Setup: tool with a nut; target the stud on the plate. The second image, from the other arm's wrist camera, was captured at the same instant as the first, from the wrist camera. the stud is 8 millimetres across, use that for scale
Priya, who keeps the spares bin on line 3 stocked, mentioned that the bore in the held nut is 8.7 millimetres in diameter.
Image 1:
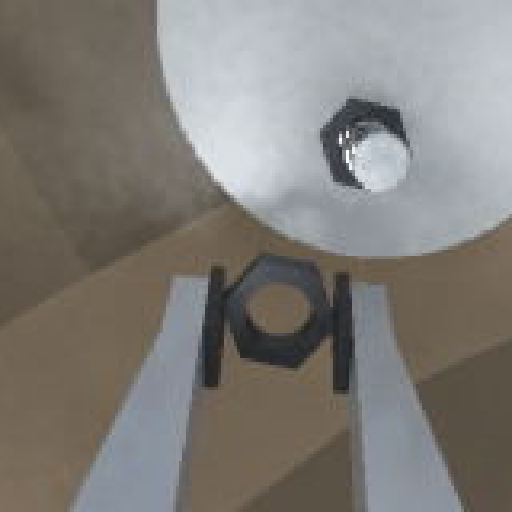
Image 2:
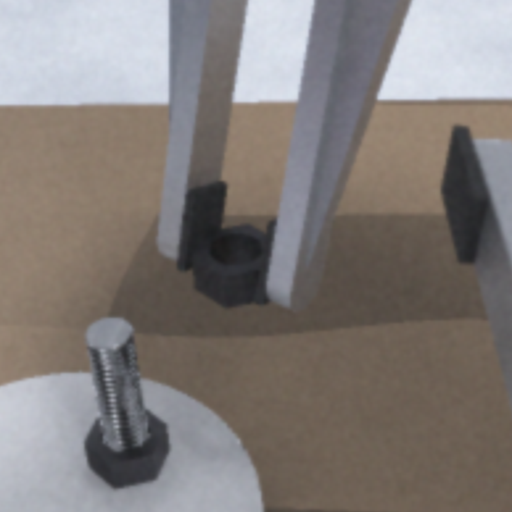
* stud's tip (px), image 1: (380, 162)
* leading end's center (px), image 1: (279, 303)
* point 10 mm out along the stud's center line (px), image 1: (388, 170)
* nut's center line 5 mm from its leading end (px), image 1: (279, 313)
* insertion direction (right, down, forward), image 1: [-0.03, -0.33, 0.94]
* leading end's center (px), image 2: (238, 281)
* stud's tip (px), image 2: (108, 332)
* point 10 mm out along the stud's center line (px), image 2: (101, 284)
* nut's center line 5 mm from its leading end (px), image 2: (236, 258)
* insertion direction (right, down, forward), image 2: [0.03, 0.80, 0.60]
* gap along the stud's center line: 3.2 mm
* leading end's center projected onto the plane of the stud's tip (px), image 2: (239, 296)
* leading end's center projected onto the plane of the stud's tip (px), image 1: (279, 297)

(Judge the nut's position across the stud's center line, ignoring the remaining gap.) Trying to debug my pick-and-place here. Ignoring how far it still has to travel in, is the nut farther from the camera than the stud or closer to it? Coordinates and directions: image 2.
Farther
